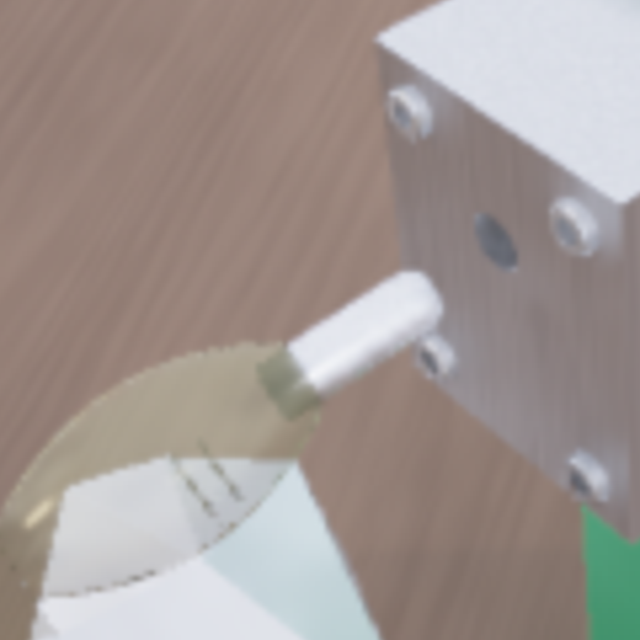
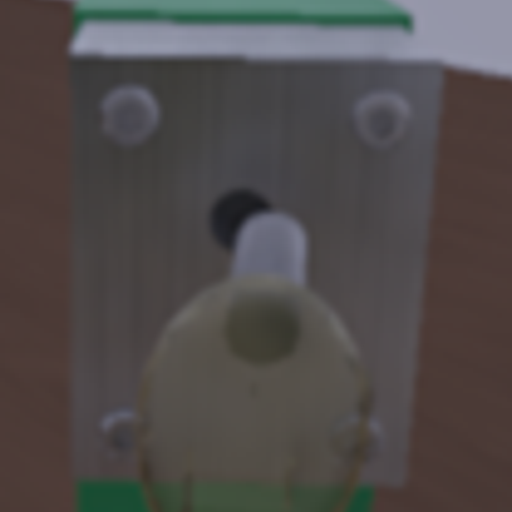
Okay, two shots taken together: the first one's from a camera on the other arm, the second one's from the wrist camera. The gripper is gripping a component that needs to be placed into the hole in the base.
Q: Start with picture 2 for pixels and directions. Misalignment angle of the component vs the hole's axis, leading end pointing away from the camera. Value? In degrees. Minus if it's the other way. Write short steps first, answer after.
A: Leading end at (272, 236)
30 mm back along its center line: (250, 428)
If it were straight, that would be at (306, 357)
The difference has a component of 60.1 px away from the camera
At about 13.65 px/mm, that's 60.1 / 13.65 = 4.4 mm
Its tail end leans asin(4.4 / 30) = 8° that way, so its leading end points towards the camera
=> -8
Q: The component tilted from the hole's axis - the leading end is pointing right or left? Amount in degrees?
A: right, 9 deg
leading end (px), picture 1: (429, 291)
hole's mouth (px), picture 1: (495, 242)
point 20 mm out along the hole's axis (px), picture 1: (324, 344)
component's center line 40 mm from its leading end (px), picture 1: (45, 544)
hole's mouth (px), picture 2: (241, 221)
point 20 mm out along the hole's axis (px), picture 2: (254, 285)
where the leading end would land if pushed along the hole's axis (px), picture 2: (264, 208)
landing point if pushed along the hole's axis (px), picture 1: (509, 243)
